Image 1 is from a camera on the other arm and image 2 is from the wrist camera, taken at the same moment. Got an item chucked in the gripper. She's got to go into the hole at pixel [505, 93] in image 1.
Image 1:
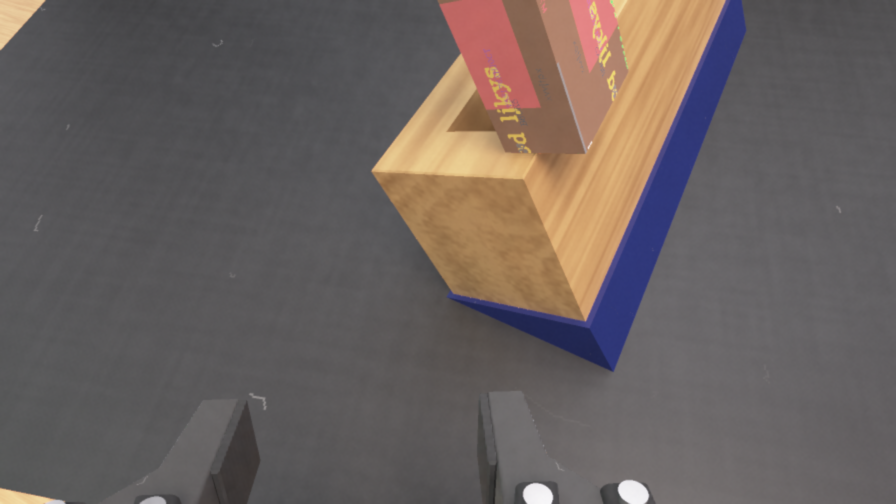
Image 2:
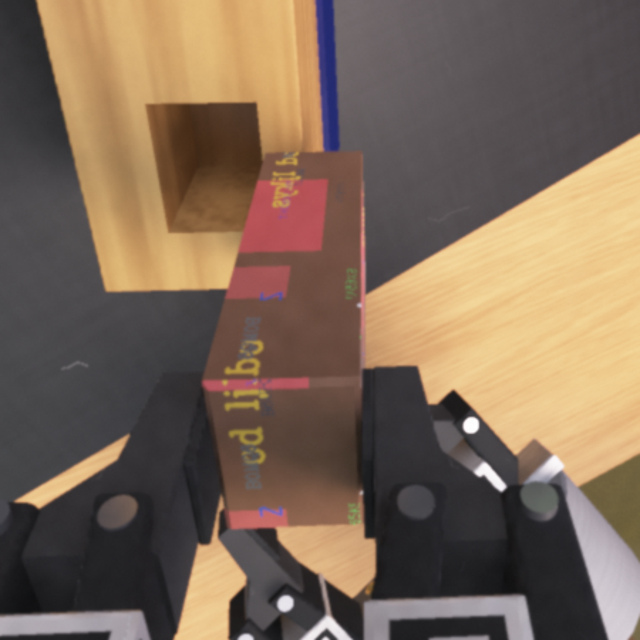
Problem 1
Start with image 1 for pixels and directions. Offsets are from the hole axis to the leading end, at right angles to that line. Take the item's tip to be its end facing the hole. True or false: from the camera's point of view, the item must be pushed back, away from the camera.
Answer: True

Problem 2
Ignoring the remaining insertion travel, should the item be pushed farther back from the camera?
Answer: Yes.

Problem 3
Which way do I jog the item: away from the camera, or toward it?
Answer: away

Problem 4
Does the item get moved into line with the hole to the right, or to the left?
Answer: left

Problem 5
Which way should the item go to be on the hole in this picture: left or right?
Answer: left

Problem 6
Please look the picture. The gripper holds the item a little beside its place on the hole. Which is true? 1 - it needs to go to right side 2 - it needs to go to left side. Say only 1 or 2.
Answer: 2
